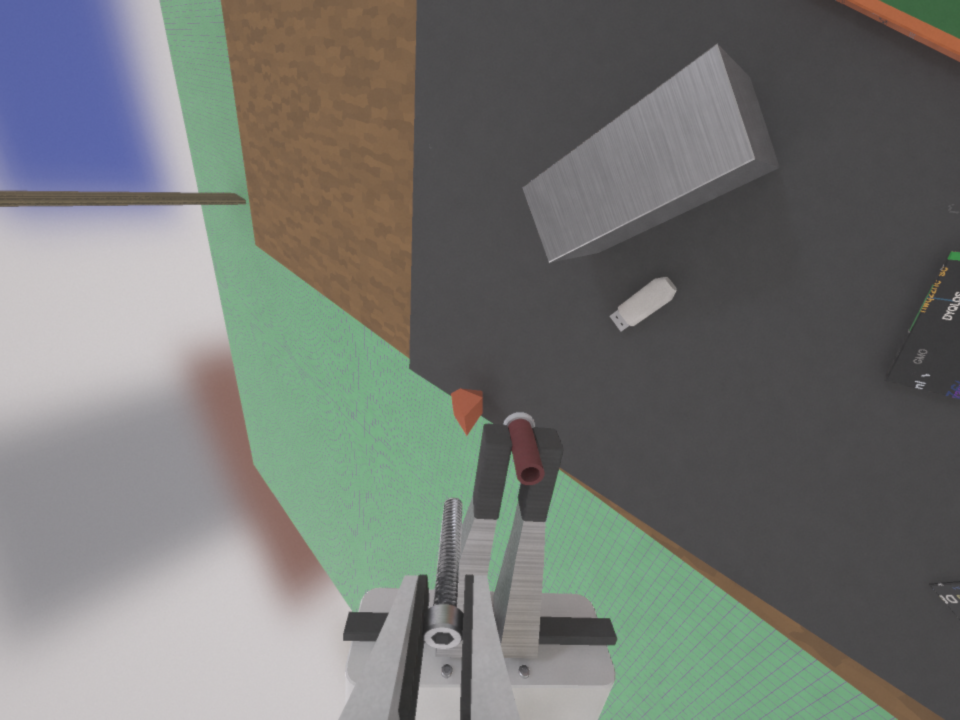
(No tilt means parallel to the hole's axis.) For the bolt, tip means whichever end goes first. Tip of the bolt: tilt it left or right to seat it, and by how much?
Left by 2.9°

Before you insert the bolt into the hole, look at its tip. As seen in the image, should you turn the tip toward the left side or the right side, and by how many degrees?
The left side, 2.9 degrees

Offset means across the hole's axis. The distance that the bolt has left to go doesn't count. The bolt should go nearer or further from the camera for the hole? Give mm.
Nearer, 3 mm.

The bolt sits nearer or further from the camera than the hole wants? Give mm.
Further, 3 mm.

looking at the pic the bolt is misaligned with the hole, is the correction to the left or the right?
to the right
